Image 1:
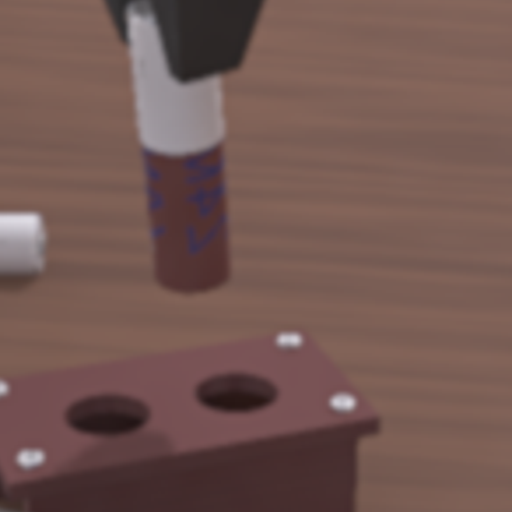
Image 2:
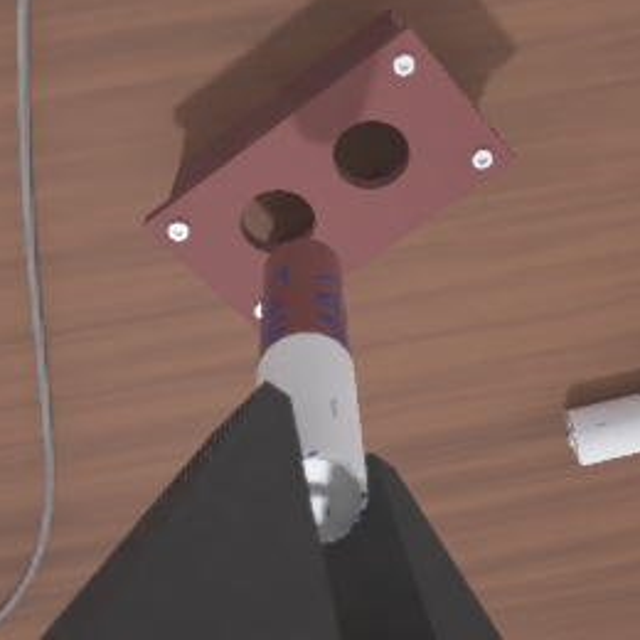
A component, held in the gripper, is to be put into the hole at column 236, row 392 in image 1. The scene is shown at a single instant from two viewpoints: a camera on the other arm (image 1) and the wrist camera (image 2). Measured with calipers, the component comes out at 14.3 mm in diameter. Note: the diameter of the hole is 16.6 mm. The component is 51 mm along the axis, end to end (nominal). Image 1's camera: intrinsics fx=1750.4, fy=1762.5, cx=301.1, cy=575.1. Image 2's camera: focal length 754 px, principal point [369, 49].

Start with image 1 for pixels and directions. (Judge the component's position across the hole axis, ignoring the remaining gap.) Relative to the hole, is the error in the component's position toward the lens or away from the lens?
Toward the lens
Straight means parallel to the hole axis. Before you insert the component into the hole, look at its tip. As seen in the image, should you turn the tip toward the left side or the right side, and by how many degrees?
The left side, 3 degrees
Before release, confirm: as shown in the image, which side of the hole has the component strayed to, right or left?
Left
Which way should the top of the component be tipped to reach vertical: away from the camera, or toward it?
away
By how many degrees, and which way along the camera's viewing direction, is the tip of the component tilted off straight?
5° away from the camera
